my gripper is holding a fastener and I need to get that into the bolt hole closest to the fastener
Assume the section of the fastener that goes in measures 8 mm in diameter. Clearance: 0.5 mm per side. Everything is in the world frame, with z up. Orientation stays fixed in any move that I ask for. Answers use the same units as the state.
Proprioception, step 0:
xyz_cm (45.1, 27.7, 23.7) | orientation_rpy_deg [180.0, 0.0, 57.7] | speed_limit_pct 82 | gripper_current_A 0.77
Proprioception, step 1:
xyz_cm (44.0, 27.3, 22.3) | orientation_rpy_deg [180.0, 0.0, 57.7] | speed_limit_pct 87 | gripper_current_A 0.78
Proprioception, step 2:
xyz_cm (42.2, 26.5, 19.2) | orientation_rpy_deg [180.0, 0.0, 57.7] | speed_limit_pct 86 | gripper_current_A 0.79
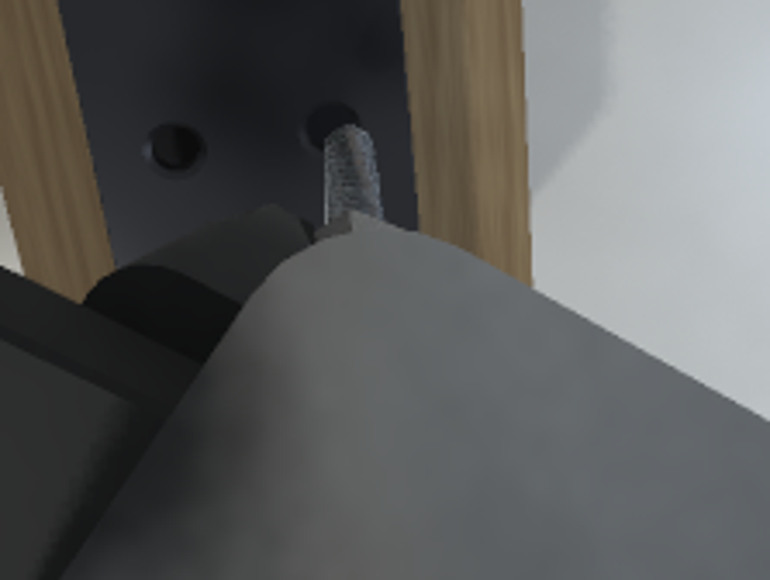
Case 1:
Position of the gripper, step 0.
(45.1, 27.7, 23.7)
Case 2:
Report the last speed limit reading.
86%
